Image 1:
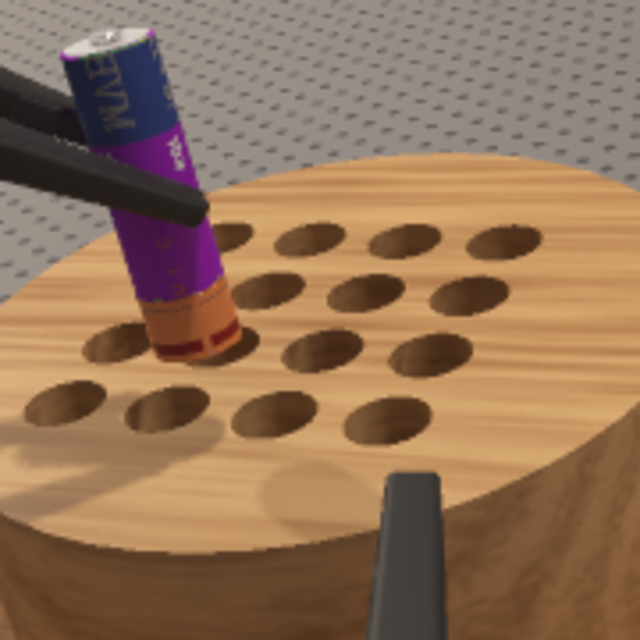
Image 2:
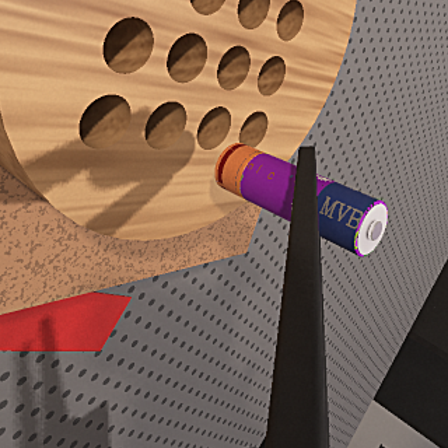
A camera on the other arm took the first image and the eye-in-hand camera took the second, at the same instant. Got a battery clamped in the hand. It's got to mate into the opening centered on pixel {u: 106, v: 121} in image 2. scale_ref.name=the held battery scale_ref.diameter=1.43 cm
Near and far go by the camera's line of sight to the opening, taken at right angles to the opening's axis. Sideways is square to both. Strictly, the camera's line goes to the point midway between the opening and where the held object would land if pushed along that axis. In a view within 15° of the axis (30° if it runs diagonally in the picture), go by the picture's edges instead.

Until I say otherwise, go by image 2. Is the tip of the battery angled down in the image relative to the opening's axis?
Yes
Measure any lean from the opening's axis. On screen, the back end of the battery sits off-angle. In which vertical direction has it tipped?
Up
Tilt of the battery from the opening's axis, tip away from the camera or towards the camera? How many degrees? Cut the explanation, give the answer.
6 degrees away
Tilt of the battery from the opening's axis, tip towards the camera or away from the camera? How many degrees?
6 degrees away
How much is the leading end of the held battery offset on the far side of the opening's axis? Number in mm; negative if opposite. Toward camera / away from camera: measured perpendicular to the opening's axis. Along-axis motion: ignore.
34.1
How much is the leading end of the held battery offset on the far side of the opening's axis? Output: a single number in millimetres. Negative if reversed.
34.1
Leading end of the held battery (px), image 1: (198, 345)
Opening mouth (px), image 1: (64, 403)
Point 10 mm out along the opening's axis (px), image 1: (48, 354)
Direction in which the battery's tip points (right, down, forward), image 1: [0.20, 0.88, 0.42]
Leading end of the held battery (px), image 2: (232, 165)
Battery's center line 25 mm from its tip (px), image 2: (295, 194)
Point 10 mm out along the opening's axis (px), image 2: (130, 135)
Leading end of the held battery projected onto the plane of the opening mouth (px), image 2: (194, 144)
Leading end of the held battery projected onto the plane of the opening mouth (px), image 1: (223, 431)
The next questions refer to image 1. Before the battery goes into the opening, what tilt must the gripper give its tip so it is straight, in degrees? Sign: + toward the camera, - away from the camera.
-7°
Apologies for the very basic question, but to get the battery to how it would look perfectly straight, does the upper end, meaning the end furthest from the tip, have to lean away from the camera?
No
